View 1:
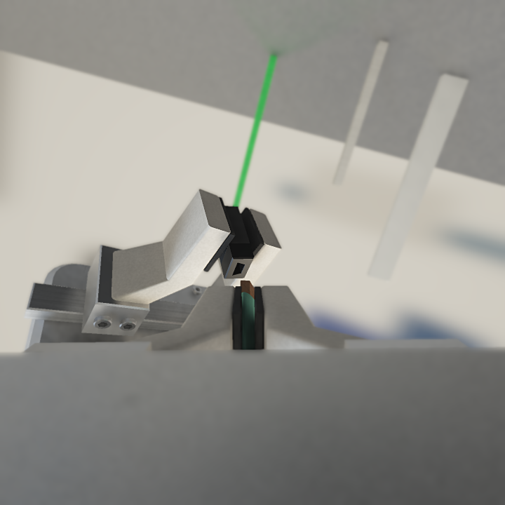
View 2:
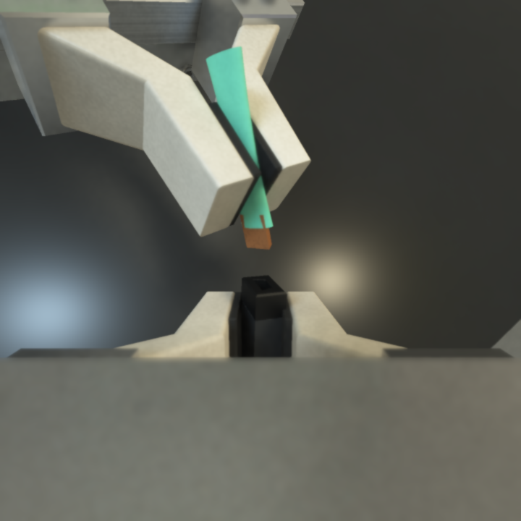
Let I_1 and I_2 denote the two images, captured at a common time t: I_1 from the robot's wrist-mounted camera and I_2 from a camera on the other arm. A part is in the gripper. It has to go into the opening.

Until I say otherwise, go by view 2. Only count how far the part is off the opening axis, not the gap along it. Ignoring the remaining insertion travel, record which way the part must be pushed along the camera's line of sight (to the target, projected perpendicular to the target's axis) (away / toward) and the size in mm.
Toward, 3.0 mm
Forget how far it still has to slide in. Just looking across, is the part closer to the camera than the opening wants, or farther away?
farther away
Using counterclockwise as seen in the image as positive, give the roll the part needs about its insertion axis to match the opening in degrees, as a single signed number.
-36
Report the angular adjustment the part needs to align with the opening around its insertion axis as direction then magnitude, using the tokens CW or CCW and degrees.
CW 36
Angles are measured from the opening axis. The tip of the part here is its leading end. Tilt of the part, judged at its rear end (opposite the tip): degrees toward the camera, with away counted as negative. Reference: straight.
6°
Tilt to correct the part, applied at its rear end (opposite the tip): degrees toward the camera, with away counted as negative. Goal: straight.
-6°
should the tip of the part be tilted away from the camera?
no
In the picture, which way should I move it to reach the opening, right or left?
right
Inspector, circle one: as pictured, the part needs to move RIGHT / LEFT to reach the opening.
Right
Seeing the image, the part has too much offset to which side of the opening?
The left
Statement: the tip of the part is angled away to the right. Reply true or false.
true
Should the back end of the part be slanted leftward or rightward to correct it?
It should be slanted rightward.
